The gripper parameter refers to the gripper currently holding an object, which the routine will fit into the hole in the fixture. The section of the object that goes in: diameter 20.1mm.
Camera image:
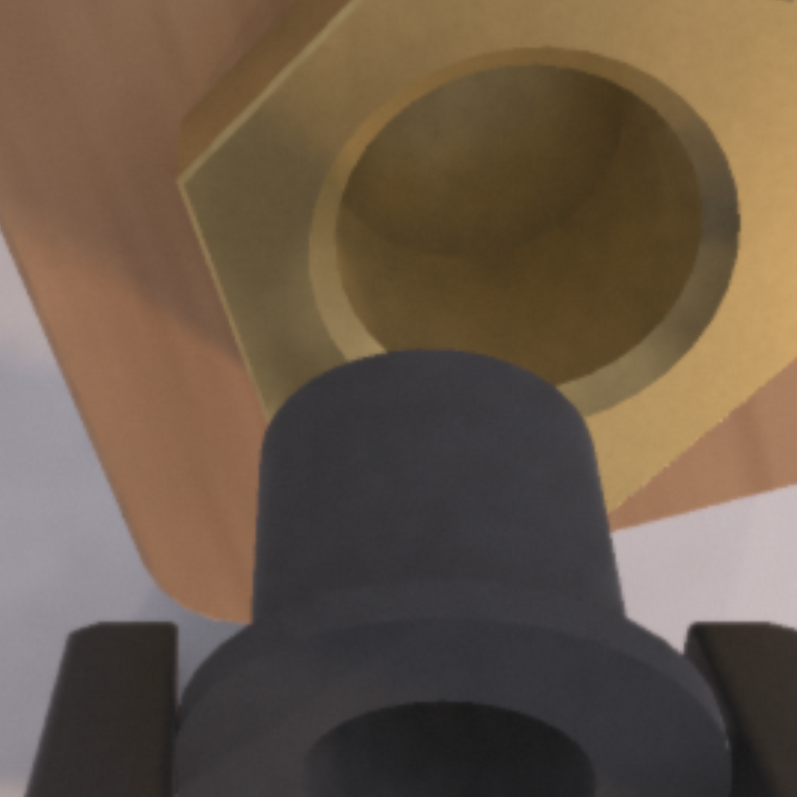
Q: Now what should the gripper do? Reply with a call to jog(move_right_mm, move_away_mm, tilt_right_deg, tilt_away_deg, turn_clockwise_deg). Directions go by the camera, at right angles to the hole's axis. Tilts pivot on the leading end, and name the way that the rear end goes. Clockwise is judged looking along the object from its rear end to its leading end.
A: jog(9.7, -7.9, 8, -12, 0)

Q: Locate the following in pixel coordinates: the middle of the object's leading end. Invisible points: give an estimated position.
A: (425, 467)

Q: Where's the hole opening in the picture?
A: (523, 249)

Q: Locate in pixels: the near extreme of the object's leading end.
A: (379, 353)

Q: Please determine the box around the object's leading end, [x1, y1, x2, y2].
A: [261, 349, 595, 570]

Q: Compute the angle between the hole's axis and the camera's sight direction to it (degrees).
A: 30

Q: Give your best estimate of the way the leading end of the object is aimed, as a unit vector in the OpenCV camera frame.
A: [0.07, -0.57, 0.82]

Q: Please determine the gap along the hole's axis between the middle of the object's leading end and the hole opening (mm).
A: 8.2

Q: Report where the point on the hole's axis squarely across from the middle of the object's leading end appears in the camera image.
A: (551, 315)

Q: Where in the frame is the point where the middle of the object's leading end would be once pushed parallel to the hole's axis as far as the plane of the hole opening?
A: (408, 391)

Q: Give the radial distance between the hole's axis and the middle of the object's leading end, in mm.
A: 12.5
